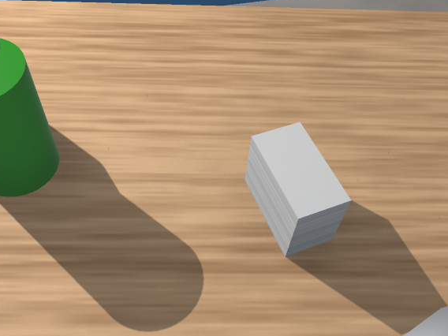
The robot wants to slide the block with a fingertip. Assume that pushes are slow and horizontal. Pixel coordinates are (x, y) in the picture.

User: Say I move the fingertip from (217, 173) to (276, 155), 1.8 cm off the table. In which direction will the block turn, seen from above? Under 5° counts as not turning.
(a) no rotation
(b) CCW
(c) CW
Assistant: c
